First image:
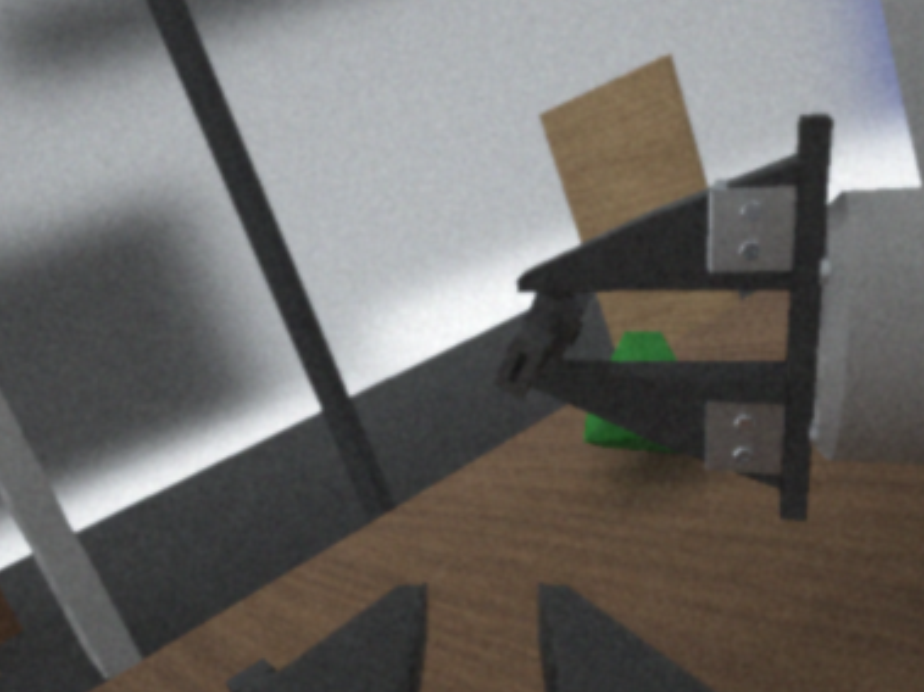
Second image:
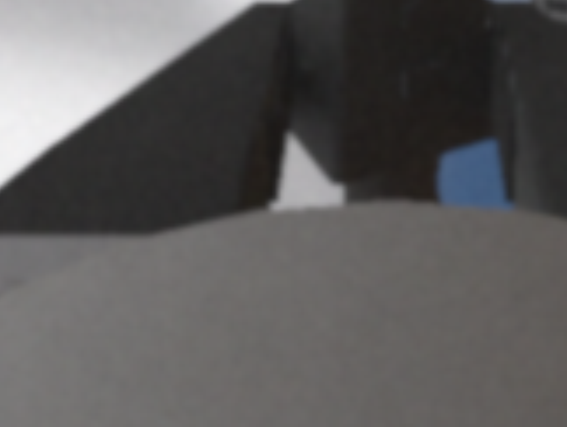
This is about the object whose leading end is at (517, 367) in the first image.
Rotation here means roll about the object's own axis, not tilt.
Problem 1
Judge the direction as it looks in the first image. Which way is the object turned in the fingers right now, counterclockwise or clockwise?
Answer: Clockwise

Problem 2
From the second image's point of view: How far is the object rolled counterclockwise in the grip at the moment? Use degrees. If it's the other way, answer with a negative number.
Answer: 28
